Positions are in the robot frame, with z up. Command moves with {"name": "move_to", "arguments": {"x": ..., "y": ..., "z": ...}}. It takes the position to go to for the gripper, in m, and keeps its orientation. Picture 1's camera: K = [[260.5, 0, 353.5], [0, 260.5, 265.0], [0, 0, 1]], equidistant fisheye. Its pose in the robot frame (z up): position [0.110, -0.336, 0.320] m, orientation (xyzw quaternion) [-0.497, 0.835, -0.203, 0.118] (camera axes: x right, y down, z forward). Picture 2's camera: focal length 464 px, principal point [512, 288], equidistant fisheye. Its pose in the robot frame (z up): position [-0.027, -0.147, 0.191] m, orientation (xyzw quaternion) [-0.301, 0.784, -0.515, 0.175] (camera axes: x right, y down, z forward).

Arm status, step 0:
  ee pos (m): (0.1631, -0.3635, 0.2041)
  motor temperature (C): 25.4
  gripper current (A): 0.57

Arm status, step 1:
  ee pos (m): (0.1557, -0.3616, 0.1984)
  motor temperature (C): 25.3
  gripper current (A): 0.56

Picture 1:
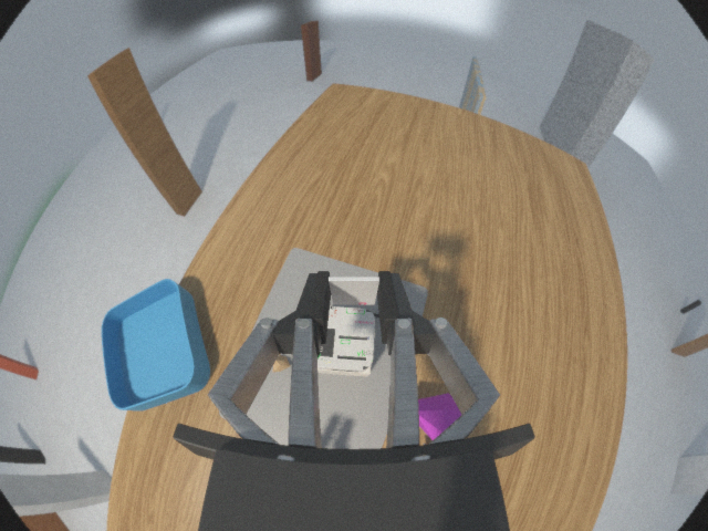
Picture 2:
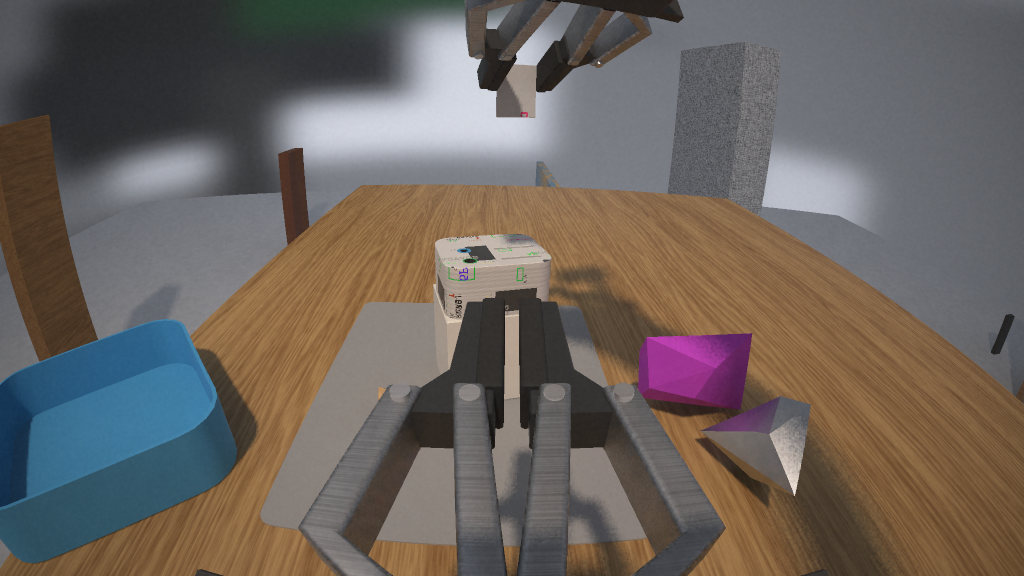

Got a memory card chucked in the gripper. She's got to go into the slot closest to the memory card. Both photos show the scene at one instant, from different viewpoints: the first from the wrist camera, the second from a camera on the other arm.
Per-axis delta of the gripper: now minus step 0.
(-0.0074, 0.0019, -0.0057)
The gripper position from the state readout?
(0.1557, -0.3616, 0.1984)
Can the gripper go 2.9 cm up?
{"name": "move_to", "arguments": {"x": 0.1557, "y": -0.3616, "z": 0.2274}}
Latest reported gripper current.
0.56 A
